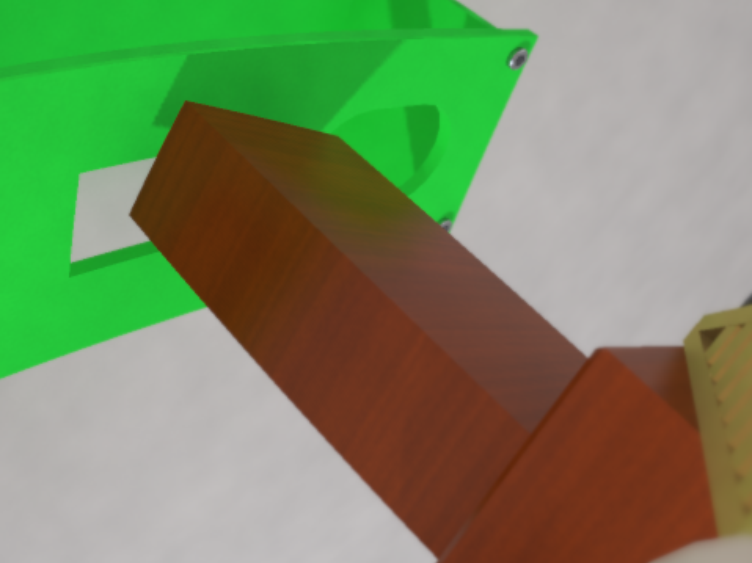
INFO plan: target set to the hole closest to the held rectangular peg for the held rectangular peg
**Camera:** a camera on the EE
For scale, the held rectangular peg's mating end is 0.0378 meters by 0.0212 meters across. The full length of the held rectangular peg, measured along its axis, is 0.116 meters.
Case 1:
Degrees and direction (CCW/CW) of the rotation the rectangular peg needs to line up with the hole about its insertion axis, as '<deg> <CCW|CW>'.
19 CCW
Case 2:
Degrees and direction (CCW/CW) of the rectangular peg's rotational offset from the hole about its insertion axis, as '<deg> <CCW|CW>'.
19 CW
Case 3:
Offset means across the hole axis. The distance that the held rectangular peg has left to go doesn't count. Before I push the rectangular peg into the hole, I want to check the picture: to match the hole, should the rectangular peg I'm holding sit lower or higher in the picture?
lower
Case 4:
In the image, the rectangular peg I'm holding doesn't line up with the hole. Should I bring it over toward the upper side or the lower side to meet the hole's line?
lower
